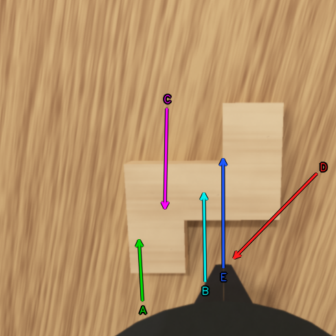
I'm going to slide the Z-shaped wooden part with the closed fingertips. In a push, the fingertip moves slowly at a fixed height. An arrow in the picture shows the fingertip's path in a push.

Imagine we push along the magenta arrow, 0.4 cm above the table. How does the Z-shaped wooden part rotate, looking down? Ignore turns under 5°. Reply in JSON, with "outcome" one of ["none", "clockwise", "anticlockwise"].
{"outcome": "anticlockwise"}
